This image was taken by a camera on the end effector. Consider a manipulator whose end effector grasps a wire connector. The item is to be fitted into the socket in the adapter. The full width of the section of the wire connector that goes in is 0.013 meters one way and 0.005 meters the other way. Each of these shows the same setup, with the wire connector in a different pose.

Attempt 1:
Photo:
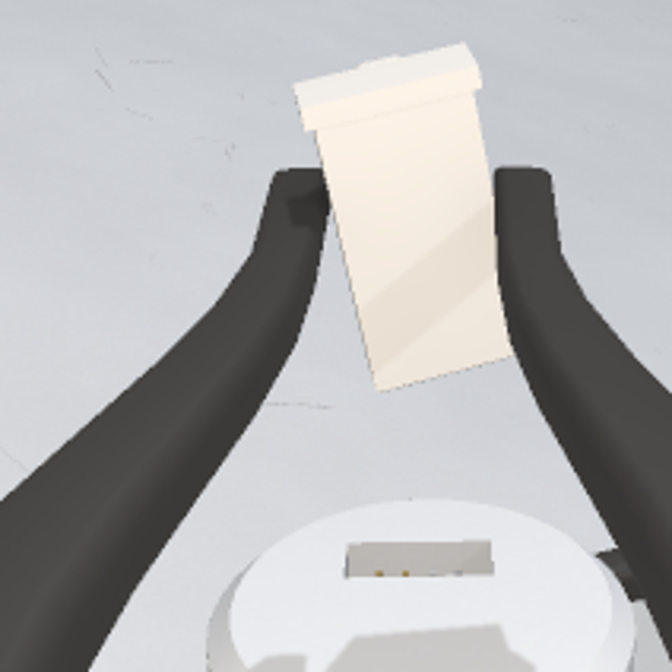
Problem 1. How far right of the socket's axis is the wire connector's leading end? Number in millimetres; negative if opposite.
2.6
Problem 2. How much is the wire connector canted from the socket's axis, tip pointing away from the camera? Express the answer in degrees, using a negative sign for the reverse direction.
5
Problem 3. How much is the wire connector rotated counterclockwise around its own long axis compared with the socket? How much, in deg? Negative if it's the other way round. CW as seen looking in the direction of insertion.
11
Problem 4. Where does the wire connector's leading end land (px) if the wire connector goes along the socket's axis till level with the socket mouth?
(447, 583)
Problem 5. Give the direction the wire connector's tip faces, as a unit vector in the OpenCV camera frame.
[0.16, 0.90, 0.40]
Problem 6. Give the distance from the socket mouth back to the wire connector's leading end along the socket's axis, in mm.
22.5 mm

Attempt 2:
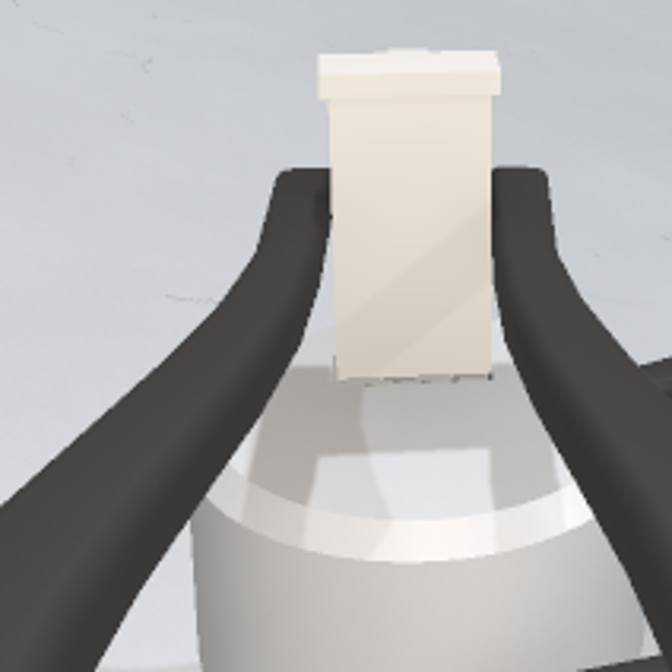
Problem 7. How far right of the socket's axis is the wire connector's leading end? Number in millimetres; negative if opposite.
0.1
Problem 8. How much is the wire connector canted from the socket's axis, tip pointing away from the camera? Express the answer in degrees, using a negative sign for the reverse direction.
0
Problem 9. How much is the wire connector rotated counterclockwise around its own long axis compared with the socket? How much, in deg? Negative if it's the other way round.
0
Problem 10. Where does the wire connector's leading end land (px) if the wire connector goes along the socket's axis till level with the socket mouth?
(413, 367)
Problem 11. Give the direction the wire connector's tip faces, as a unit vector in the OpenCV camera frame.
[-0.01, 0.95, 0.32]
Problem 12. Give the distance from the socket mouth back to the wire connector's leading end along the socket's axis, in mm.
0.2 mm

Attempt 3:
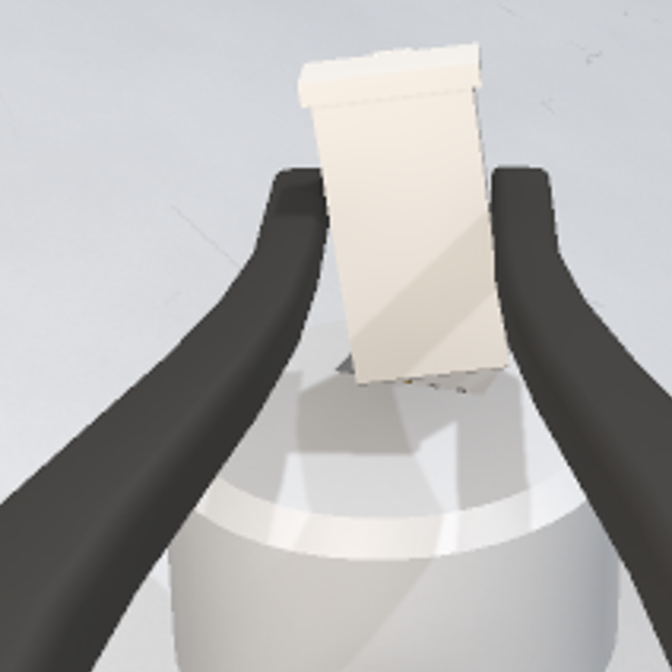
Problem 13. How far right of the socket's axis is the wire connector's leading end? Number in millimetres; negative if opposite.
1.3
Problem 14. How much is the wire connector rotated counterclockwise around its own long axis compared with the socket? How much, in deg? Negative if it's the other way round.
19
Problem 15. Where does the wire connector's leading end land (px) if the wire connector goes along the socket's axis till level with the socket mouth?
(434, 374)
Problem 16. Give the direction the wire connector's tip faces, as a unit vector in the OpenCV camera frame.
[0.11, 0.94, 0.32]
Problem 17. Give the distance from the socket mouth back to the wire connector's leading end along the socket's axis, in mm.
0.9 mm

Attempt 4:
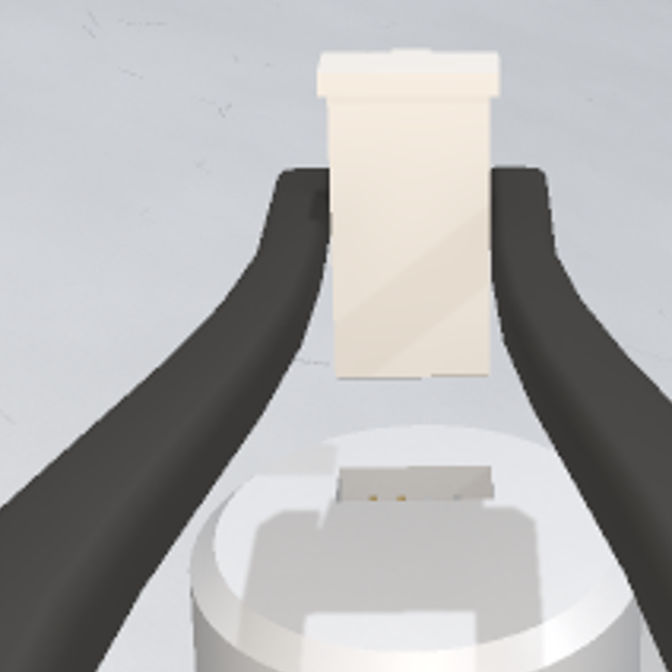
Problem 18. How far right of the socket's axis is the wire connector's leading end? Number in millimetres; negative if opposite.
0.0
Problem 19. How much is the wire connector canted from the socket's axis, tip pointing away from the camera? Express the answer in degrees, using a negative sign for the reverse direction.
0
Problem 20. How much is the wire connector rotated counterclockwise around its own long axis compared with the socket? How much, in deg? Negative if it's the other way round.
0
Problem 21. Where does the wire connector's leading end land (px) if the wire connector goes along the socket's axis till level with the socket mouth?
(414, 483)
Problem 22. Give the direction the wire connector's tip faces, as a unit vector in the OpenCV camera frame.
[-0.01, 0.95, 0.32]
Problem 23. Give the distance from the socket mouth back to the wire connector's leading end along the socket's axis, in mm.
11.6 mm

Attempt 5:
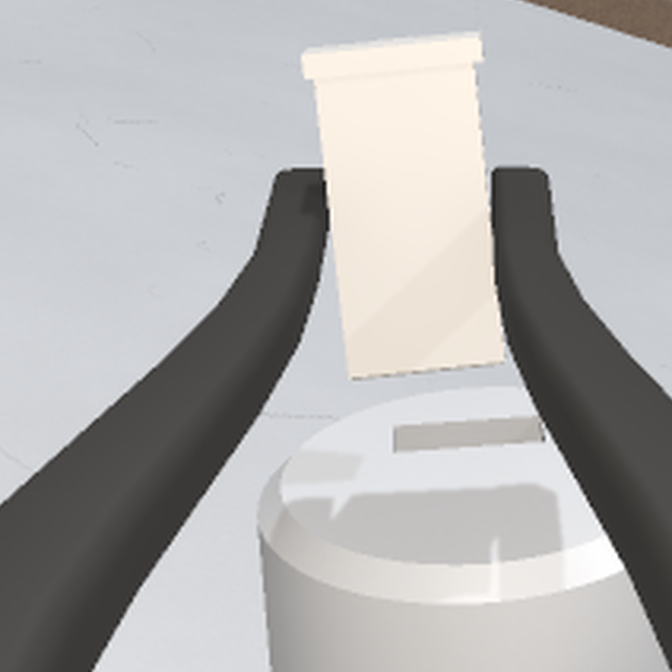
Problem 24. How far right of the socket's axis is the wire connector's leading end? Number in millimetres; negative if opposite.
-3.2
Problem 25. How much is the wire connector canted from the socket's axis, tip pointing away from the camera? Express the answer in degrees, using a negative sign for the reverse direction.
-7
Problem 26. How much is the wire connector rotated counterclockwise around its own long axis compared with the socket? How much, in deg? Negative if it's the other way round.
-2
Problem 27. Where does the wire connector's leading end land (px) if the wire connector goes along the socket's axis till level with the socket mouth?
(435, 480)
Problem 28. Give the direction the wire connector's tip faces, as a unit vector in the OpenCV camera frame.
[0.10, 0.99, 0.13]
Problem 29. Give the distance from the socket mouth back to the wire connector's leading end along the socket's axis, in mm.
10.6 mm
